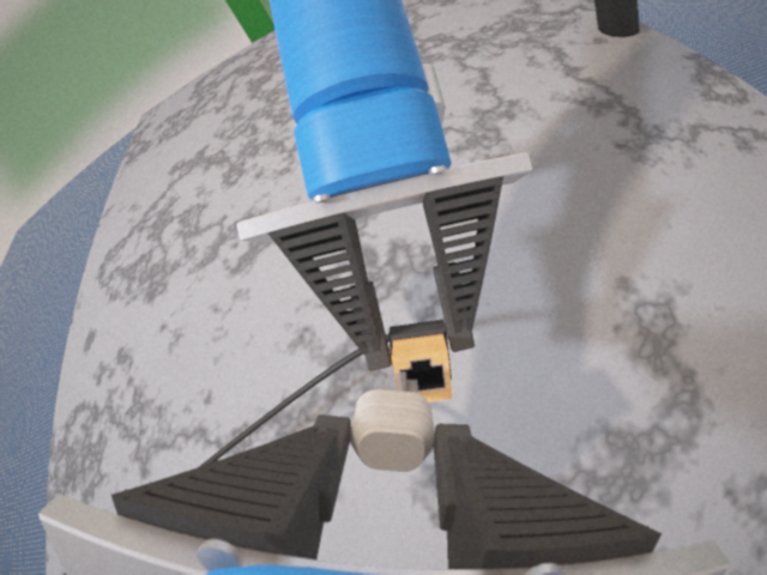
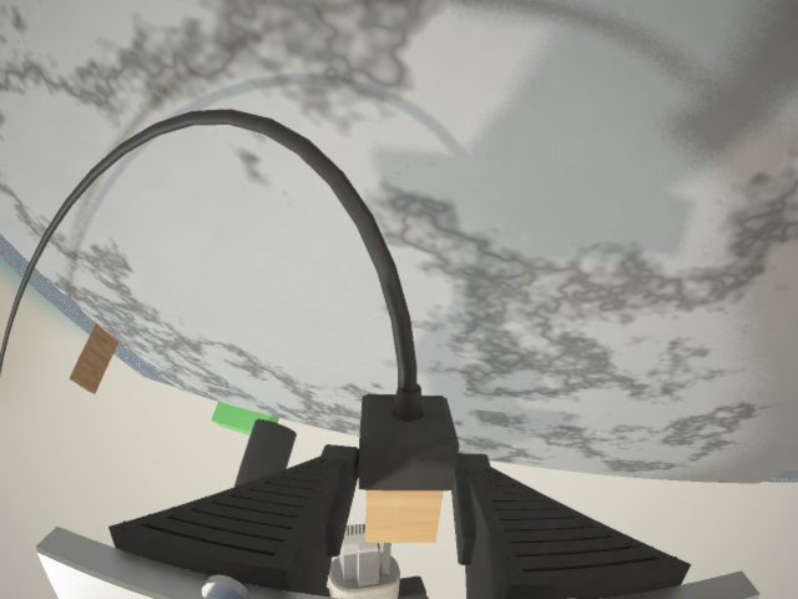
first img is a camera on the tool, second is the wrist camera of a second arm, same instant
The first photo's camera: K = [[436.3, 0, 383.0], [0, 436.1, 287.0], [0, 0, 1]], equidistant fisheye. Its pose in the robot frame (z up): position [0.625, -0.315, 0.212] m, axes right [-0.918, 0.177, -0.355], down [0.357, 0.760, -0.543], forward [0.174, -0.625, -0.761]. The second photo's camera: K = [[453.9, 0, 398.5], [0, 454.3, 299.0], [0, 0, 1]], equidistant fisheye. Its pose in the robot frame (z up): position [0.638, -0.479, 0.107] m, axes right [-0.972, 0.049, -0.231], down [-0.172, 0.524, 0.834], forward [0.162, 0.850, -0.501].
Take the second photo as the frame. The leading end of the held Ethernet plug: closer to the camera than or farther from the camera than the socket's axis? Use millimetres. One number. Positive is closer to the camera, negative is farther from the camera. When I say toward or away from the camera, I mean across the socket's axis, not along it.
0.2
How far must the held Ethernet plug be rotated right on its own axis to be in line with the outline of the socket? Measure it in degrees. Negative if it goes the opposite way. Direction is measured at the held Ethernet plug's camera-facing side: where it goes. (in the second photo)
-13
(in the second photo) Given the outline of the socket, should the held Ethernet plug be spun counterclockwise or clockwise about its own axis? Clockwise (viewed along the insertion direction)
Counterclockwise
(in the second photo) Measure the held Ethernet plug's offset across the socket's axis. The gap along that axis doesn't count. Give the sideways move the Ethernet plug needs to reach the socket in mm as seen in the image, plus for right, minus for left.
+8.0 mm
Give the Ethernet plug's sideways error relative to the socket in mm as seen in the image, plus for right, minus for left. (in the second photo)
-8.0 mm
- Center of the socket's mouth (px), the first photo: [422, 379]
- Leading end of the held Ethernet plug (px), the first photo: [394, 389]
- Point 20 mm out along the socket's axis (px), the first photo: [426, 410]
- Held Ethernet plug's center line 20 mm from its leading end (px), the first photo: [393, 423]
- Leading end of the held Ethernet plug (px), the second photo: [364, 532]
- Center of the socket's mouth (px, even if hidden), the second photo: [399, 520]
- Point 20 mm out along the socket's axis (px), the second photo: [395, 571]
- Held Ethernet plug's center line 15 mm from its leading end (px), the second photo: [364, 569]
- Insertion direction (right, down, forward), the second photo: [0.05, -0.96, -0.29]
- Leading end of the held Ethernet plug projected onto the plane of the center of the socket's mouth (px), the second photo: [365, 519]
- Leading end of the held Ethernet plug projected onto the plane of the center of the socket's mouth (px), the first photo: [395, 382]
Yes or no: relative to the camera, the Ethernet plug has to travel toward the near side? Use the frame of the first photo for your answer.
Yes
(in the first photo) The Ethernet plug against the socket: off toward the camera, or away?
away
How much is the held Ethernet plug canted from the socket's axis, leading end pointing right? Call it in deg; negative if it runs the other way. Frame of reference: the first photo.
0
